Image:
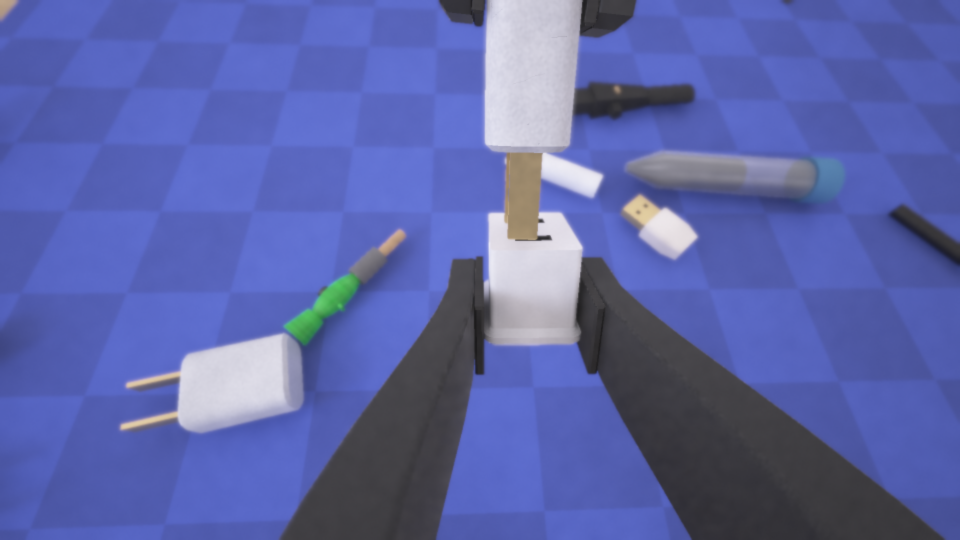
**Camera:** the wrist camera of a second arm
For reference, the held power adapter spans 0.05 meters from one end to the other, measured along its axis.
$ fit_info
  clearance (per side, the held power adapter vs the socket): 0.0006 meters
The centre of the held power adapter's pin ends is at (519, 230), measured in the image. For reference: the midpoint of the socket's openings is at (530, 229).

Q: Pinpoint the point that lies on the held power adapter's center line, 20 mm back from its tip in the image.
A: (523, 138)
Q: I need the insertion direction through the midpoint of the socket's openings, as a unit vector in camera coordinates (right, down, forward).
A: [0.01, 0.91, 0.41]
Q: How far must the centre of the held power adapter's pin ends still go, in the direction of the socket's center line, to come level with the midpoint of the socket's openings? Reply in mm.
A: 2 mm
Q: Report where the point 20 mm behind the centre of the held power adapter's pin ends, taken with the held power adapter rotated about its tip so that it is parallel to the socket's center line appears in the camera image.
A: (522, 138)
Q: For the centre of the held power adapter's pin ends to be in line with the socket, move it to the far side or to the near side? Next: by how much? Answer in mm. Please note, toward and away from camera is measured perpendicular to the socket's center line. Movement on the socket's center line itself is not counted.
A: 6 mm to the far side
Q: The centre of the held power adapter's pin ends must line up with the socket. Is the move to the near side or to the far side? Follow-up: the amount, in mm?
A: 6 mm to the far side
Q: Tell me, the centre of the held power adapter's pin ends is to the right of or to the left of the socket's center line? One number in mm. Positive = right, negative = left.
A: -2
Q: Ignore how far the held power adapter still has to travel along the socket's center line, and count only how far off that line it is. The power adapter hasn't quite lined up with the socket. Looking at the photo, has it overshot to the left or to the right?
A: It has overshot to the left.
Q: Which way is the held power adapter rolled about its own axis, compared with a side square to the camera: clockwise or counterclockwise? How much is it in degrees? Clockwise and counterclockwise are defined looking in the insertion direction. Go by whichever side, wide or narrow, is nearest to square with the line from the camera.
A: 6° counterclockwise
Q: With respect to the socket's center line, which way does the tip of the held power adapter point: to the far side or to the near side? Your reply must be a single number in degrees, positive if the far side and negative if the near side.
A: -3
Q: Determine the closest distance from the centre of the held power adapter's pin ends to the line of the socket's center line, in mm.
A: 6
